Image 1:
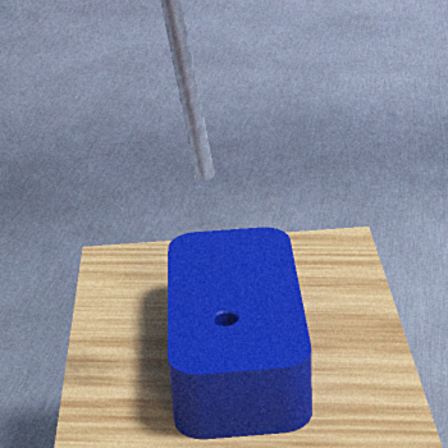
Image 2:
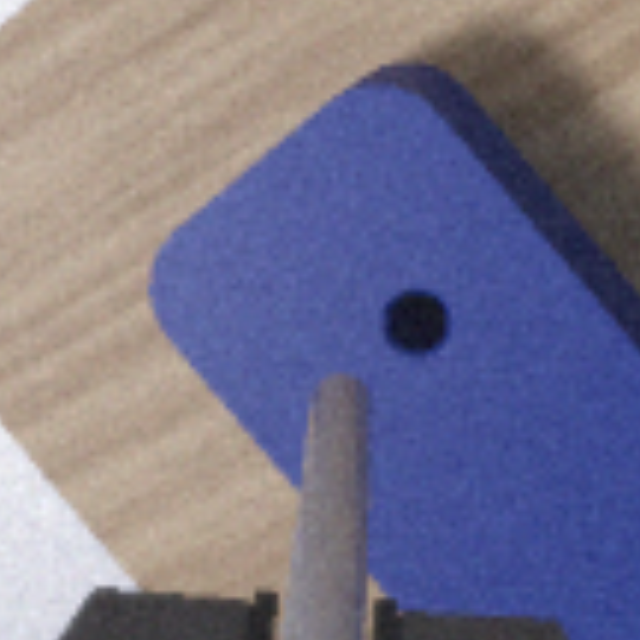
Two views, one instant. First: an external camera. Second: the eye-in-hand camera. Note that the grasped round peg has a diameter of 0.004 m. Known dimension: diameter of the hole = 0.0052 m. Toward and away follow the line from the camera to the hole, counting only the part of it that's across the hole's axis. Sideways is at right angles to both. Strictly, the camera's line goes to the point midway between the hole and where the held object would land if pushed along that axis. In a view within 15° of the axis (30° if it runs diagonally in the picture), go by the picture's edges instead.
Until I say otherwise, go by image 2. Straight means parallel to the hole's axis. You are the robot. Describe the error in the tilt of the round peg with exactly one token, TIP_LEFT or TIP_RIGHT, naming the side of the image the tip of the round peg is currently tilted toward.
TIP_LEFT

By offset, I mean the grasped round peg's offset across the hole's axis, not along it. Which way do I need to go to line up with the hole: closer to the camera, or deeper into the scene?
Deeper into the scene.

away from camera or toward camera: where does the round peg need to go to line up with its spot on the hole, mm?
away from camera, 3.0 mm

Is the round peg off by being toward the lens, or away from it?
Toward the lens, 3.0 mm.
